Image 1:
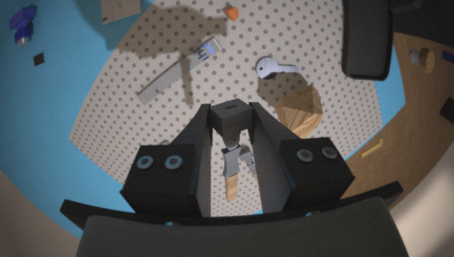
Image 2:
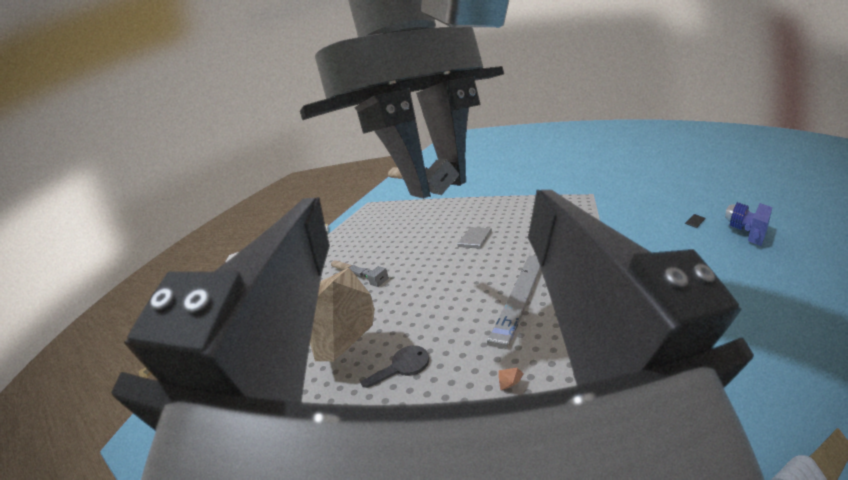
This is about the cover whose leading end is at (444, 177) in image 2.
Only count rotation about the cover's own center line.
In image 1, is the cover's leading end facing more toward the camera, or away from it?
Toward

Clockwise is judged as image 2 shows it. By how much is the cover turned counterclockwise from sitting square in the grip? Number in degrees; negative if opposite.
29

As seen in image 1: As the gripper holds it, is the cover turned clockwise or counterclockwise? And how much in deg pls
29° counterclockwise

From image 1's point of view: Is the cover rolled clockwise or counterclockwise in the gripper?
Counterclockwise

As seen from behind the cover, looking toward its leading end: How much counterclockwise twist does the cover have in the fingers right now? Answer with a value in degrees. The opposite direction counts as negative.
-29
